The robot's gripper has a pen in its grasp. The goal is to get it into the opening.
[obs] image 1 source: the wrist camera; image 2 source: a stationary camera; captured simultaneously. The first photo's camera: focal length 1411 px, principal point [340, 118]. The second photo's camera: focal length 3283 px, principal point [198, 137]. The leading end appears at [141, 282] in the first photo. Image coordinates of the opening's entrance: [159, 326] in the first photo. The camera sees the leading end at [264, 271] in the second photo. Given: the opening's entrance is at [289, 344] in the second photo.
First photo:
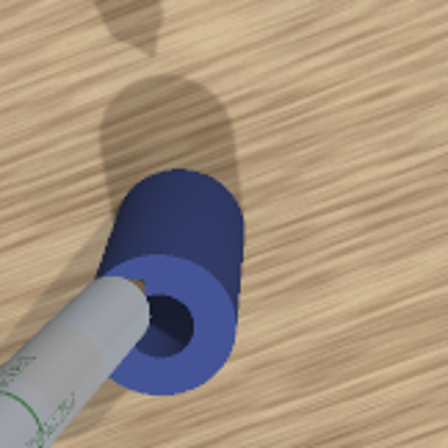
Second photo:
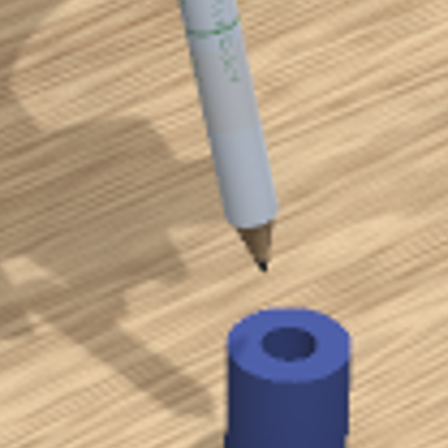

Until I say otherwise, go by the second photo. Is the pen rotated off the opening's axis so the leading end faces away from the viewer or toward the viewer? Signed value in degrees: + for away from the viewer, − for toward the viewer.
-2
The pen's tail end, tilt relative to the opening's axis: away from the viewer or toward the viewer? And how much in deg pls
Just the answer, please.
2° away
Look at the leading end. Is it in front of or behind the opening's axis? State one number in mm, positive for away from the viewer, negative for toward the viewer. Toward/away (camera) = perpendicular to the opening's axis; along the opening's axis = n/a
9.9
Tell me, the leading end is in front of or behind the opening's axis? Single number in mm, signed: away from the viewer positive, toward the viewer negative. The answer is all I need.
9.9
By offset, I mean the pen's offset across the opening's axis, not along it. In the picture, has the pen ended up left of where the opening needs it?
Yes
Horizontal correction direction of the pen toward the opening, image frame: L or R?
R
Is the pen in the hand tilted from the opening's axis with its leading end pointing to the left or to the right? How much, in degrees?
11° right
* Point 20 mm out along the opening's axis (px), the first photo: [146, 387]
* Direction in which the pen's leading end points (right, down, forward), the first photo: [0.14, -0.18, 0.97]
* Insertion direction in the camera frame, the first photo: [-0.03, -0.28, 0.96]
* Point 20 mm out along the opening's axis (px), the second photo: [292, 256]
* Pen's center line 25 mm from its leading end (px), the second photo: [240, 159]
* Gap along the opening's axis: 9.3 mm
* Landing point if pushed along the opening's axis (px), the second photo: [263, 311]
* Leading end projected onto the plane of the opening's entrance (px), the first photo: [147, 258]
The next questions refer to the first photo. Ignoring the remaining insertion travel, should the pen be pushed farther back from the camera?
Yes.
